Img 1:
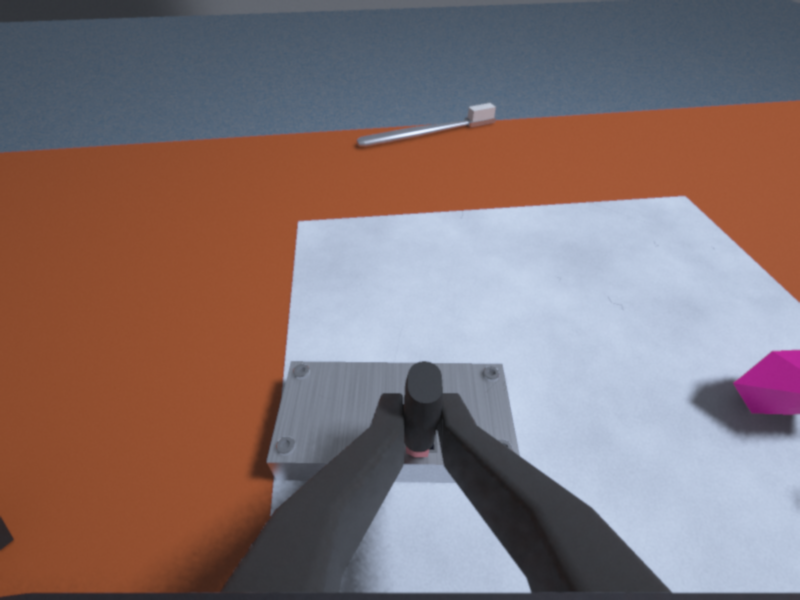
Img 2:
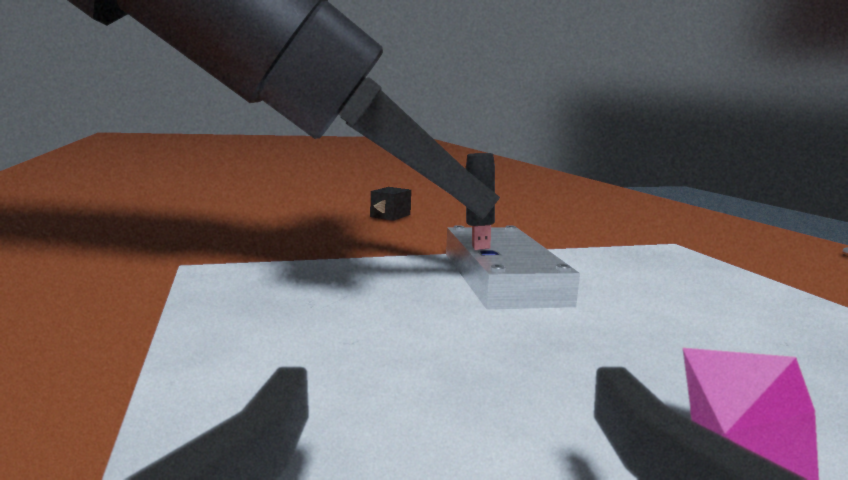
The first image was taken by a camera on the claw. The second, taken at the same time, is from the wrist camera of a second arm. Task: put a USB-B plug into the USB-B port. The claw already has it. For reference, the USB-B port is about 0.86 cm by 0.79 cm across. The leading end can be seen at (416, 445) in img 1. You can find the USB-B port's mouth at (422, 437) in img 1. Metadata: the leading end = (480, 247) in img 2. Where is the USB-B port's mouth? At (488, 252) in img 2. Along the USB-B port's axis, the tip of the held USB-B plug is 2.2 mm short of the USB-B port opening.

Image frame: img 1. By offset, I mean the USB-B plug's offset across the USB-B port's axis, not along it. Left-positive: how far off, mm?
2 mm
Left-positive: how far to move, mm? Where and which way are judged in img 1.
-2 mm
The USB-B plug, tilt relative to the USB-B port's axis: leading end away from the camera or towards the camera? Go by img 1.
away
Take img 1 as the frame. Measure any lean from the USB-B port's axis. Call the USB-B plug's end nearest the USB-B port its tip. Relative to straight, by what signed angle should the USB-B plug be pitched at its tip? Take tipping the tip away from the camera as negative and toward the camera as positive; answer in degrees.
+4°
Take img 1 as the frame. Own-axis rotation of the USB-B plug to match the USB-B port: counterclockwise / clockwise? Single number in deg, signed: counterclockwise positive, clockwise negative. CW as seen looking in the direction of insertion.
-1
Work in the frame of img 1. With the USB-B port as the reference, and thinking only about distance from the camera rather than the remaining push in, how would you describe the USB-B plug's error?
Closer to the camera than the target
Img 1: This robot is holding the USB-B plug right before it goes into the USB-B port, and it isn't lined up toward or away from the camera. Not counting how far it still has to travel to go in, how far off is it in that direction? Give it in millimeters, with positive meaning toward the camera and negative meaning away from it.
+4 mm
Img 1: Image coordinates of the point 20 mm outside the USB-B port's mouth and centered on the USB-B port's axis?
(425, 409)
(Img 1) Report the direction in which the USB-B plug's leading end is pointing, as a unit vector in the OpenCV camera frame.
[-0.02, 0.63, 0.77]
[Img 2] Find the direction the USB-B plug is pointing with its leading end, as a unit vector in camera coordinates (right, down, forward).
[0.03, 0.96, 0.28]
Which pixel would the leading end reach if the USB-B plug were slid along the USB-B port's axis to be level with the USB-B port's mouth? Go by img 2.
(480, 251)
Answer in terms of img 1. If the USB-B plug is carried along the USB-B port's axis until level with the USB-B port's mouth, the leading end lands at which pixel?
(416, 448)
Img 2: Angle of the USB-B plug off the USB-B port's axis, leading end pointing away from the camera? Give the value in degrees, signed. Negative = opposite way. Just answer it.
2
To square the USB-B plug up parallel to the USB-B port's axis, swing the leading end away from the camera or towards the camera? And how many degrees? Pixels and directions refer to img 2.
2° towards
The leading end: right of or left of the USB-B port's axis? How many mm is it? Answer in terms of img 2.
4 mm left
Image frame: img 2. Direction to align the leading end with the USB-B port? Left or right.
right
